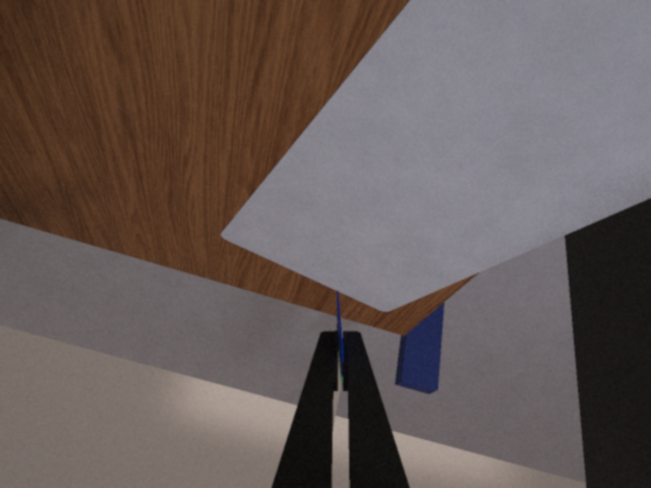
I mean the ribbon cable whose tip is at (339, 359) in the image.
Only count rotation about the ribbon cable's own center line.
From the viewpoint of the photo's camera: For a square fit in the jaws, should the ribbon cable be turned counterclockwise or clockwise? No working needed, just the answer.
Clockwise

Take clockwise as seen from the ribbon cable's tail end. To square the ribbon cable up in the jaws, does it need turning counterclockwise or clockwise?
Clockwise

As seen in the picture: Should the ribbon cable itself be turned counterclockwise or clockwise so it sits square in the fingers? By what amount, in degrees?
5° clockwise
